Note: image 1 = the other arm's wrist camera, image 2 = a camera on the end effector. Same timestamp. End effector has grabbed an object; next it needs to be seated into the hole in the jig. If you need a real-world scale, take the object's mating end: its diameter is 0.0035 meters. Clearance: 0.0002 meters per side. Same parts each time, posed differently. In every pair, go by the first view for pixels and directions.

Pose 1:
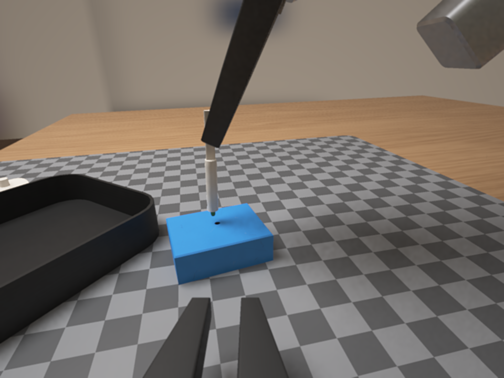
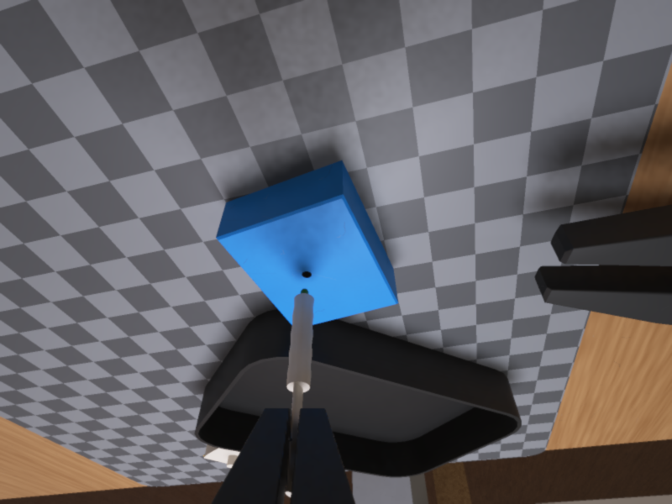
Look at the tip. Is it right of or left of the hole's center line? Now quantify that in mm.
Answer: Left, 2.6 mm
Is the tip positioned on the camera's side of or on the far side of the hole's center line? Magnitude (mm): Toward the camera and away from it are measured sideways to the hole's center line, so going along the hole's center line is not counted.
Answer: Far side, 1.2 mm
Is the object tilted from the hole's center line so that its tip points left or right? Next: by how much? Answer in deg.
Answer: Left, 2.0°
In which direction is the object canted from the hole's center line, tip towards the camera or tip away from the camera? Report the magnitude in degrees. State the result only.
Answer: Away, 0.3°

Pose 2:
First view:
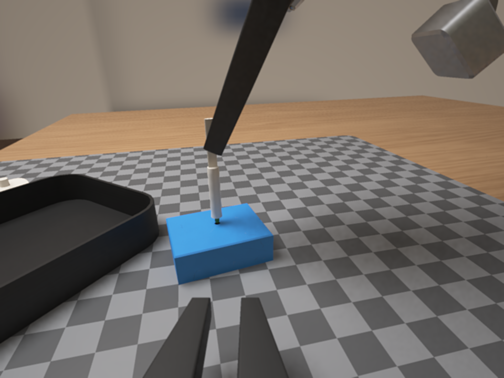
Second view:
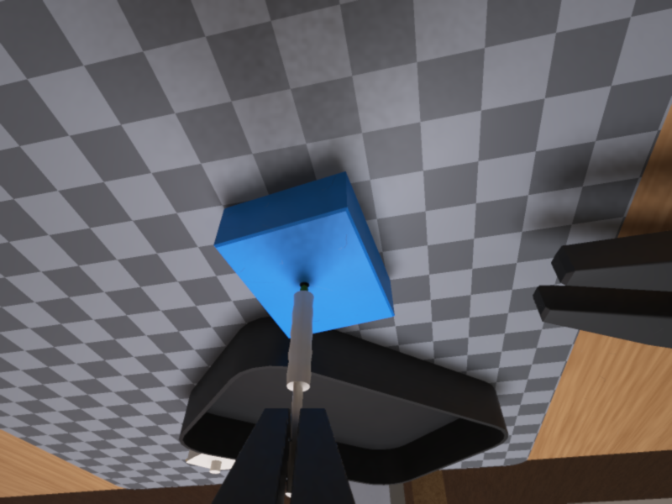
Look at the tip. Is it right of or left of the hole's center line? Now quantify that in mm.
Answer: 0.0 mm
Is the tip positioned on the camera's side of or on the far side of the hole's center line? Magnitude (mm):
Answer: 0.0 mm
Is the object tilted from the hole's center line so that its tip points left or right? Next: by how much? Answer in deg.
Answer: 0.0°
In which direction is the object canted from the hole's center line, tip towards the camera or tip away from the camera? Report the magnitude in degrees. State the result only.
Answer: 0.0°

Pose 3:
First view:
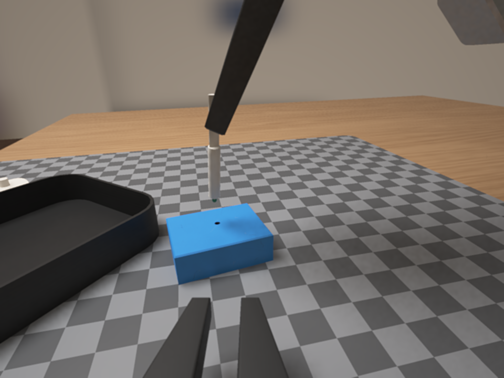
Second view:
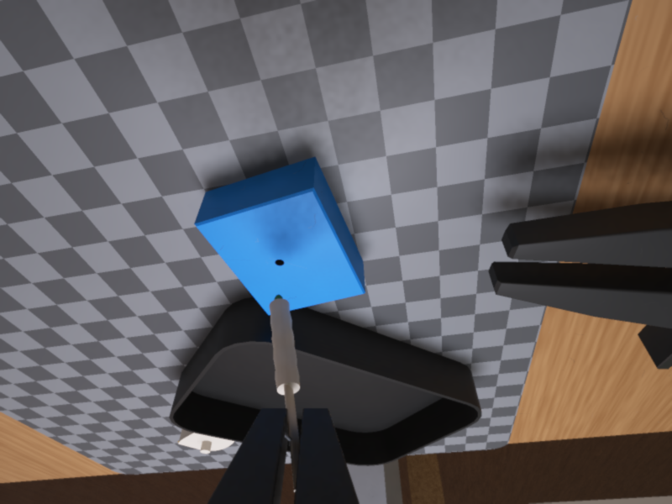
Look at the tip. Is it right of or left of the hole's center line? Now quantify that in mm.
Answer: Left, 0.8 mm
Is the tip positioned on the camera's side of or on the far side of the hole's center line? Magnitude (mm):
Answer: Camera's side, 1.0 mm
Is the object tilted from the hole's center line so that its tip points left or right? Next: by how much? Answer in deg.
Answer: Left, 3.4°
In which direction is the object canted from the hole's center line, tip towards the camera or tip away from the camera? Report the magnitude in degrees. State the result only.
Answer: Away, 10.8°

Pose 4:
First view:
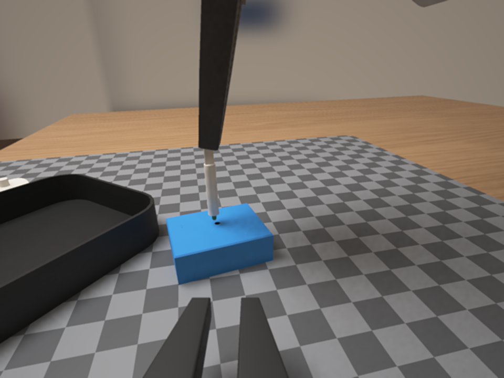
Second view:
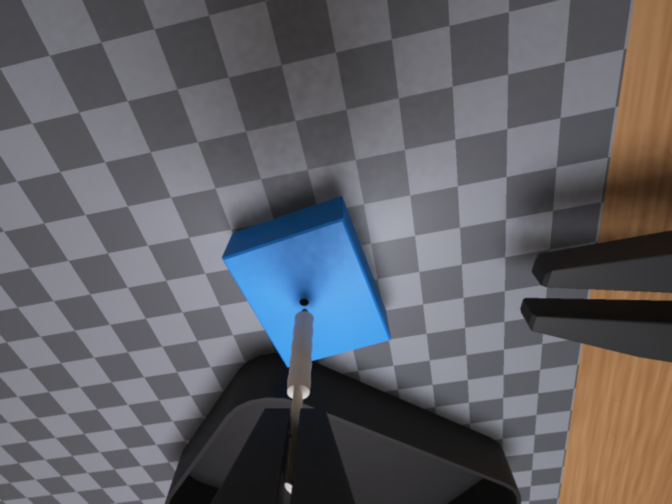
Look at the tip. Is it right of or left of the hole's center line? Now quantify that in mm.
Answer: Left, 1.9 mm
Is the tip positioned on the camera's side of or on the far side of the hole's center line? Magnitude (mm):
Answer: Camera's side, 0.2 mm
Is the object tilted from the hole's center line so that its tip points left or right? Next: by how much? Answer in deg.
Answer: Right, 0.2°
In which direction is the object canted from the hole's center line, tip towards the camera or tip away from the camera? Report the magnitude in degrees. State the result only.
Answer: Away, 0.3°

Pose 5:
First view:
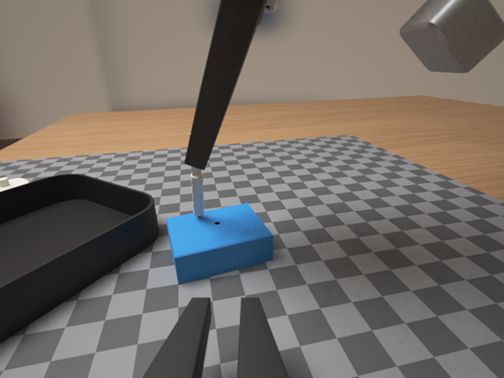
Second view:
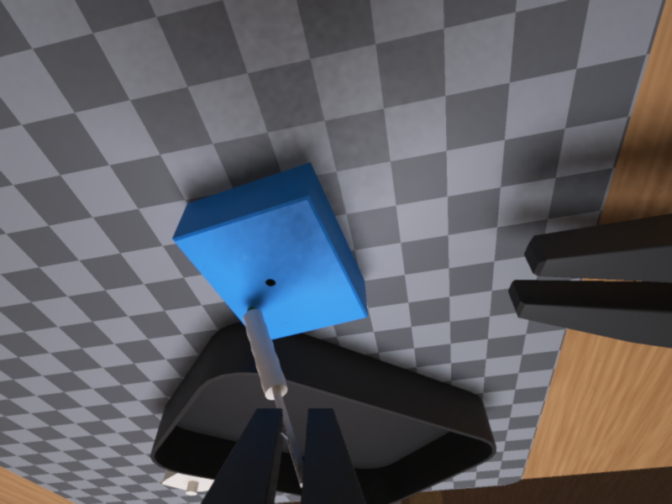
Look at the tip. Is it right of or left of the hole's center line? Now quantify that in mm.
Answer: Left, 13.2 mm
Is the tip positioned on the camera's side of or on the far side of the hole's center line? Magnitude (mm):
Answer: Far side, 12.4 mm
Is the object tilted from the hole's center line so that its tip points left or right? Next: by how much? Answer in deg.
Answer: Left, 2.6°
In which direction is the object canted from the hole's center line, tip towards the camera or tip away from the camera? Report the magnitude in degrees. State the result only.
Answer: Away, 21.1°
